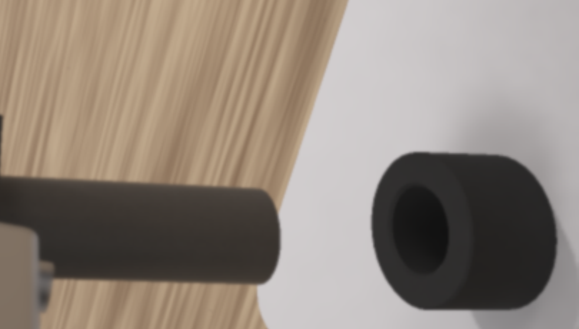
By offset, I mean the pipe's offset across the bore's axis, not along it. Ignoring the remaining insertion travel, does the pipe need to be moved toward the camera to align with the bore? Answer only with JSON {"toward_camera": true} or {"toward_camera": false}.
{"toward_camera": false}

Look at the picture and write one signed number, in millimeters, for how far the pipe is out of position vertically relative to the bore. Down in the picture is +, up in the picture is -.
+1 mm

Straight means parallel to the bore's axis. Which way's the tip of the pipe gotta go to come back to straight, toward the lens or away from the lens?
Away
